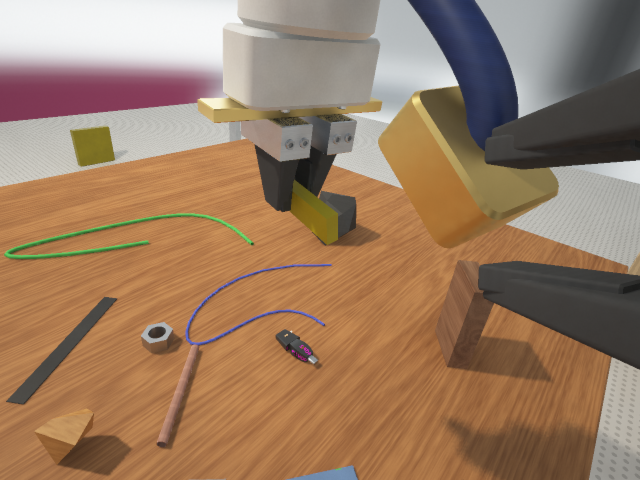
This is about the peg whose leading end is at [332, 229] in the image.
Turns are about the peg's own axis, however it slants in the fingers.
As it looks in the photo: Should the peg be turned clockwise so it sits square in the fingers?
Yes
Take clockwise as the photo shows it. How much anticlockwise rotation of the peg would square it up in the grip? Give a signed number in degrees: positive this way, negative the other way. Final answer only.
-12
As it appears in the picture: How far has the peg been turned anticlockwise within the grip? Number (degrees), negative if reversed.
+12
